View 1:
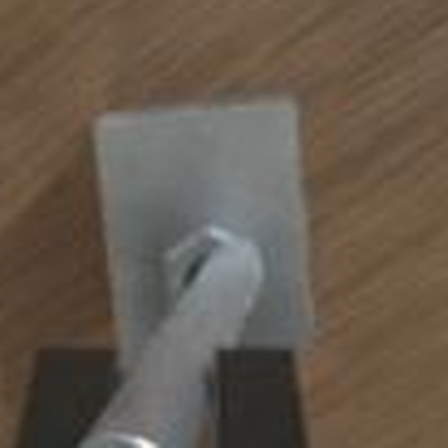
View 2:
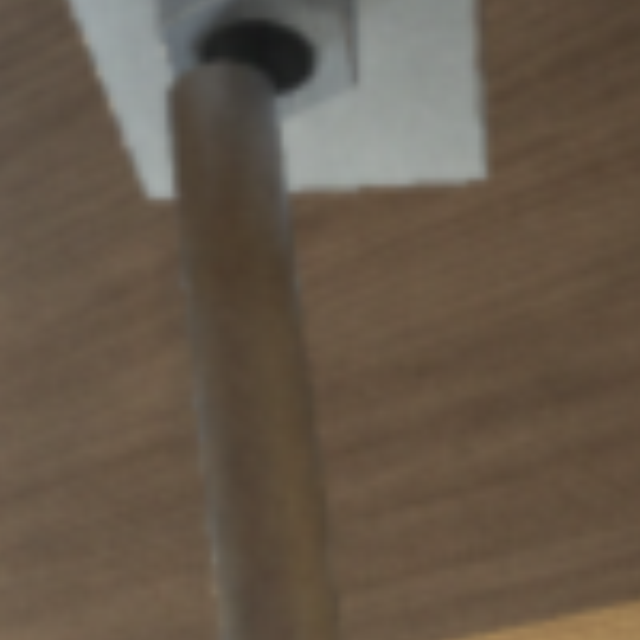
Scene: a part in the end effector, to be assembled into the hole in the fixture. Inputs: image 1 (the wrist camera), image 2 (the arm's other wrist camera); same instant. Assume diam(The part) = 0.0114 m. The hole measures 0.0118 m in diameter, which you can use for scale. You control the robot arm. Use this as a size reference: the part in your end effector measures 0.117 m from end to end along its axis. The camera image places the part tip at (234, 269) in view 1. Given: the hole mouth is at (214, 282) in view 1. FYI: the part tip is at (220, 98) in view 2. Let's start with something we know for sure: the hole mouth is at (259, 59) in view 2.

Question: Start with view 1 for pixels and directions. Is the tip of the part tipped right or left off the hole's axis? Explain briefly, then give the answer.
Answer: Tip at (234, 269)
50 mm back along its center line: (202, 329)
If it were straight, that would be at (240, 332)
The difference has a component of 38.2 px left
At about 6.26 px/mm, that's 38.2 / 6.26 = 6.1 mm
Its back end leans asin(6.1 / 50) = 7° that way, so its tip points right
Final answer: right

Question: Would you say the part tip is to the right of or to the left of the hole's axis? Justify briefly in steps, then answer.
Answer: Tip at (234, 269), hole at (214, 282)
Gap along the axis ≈ 2.2 mm
Pushed straight in, it lands at (234, 267)
Its miss has a component of 20.2 px right
Scale that way ≈ 4.89 px/mm
Offset = 20.2 / 4.89 = 4.1 mm
Final answer: right

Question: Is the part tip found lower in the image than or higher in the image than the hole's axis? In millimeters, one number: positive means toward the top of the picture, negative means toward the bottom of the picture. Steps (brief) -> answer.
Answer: Tip at (234, 269), hole at (214, 282)
Gap along the axis ≈ 2.2 mm
Pushed straight in, it lands at (234, 267)
Its miss has a component of 14.9 px toward the top of the picture
Scale that way ≈ 4.74 px/mm
Offset = 14.9 / 4.74 = 3.1 mm
Final answer: 3.1

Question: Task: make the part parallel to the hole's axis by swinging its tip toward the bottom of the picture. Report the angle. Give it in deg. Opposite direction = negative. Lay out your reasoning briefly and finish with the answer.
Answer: Tip at (234, 269)
50 mm back along its center line: (202, 329)
If it were straight, that would be at (240, 332)
The difference has a component of 1.9 px toward the top of the picture
At about 6.0 px/mm, that's 1.9 / 6.0 = 0.3 mm
Its back end leans asin(0.3 / 50) = 0° that way
Final answer: 0
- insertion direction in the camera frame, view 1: [0.00, -0.24, 0.97]
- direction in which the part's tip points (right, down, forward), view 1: [0.12, -0.23, 0.96]
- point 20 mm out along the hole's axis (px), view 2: (255, 235)
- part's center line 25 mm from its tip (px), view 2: (245, 318)
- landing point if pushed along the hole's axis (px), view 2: (221, 80)
